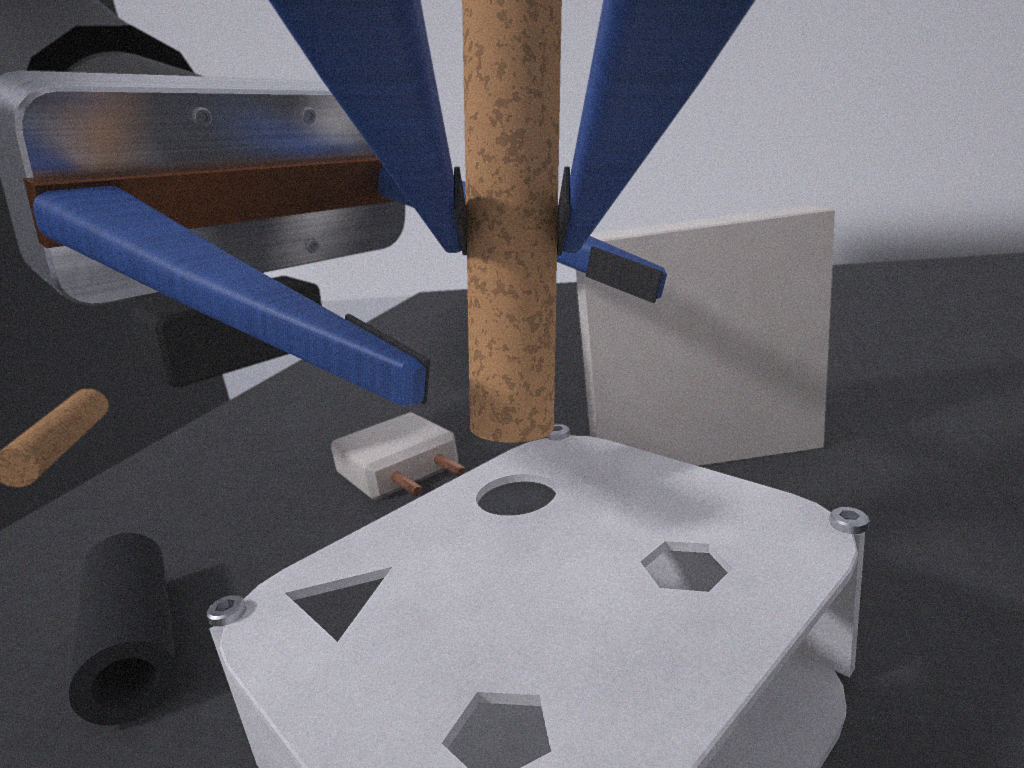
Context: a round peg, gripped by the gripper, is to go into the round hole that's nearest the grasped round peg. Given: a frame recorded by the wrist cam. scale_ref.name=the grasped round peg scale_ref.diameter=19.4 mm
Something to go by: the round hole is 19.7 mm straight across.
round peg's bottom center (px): (512, 427)
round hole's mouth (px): (516, 493)
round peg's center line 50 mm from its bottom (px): (512, 203)
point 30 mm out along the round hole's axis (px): (500, 377)
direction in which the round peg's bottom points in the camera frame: [0.00, 0.96, 0.27]
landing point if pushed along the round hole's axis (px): (520, 494)
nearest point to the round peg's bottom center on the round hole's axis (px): (507, 426)
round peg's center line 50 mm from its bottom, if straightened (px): (482, 206)

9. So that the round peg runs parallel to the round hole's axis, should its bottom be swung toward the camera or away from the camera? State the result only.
away

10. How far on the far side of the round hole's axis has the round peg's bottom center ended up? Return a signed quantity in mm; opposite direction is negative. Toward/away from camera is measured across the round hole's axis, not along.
-0.7

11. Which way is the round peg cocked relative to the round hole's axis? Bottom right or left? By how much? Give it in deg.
left, 7.2°

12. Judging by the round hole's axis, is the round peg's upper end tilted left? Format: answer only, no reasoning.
no
